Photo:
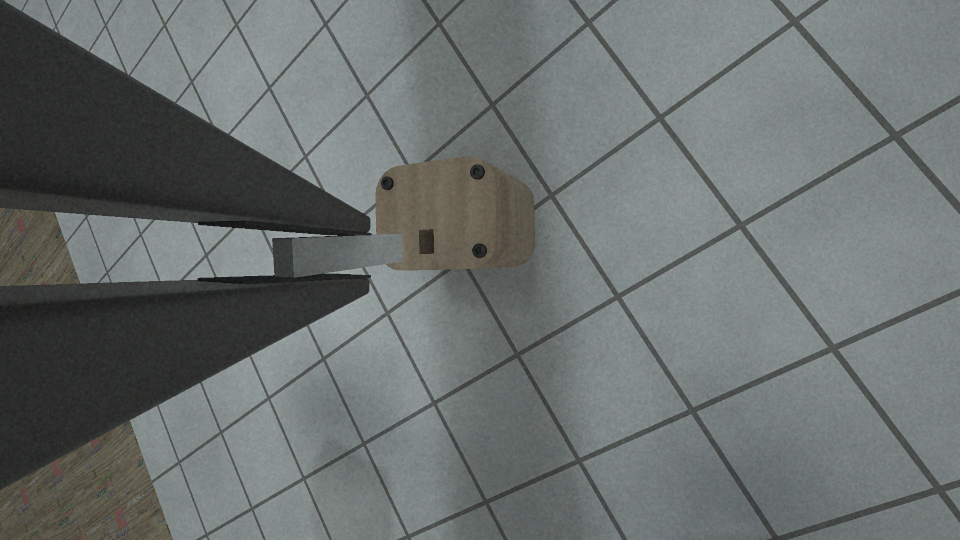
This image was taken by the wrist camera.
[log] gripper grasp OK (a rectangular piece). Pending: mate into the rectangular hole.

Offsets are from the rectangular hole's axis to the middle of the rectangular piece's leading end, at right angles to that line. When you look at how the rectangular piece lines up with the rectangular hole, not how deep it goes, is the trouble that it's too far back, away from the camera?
No
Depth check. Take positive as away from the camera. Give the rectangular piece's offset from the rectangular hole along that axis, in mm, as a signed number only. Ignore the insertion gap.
-2
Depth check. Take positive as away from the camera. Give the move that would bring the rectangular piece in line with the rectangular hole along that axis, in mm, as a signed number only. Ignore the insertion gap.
+2
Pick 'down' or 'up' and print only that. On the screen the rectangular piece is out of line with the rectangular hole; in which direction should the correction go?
up
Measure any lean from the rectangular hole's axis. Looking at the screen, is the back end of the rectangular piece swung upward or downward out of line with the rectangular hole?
downward
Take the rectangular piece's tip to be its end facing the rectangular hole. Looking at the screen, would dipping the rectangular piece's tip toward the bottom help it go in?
Yes
